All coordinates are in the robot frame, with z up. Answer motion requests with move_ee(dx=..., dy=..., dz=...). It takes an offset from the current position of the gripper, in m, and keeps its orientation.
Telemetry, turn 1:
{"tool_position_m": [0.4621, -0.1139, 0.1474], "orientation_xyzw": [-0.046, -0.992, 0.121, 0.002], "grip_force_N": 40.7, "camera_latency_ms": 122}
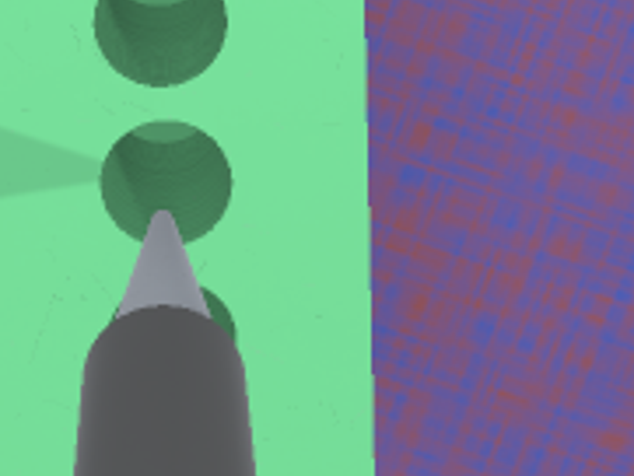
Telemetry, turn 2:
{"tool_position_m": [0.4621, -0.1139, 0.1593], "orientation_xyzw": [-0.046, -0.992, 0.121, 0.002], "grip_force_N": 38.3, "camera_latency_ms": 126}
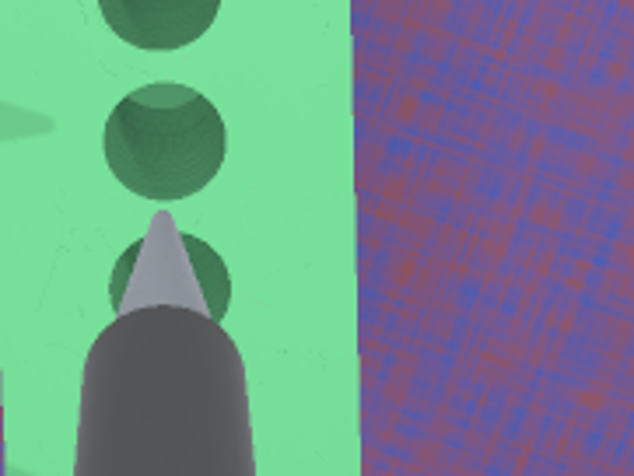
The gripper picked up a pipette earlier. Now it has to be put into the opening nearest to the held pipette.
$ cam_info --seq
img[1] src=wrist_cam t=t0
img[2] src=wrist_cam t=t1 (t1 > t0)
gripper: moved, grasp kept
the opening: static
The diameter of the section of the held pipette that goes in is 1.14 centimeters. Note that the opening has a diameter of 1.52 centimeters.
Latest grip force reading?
38.3 N
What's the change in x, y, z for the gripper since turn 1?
[0.0000, 0.0000, 0.0119]
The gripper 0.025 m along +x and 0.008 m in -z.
move_ee(dx=0.0250, dy=0.0000, dz=-0.0080)
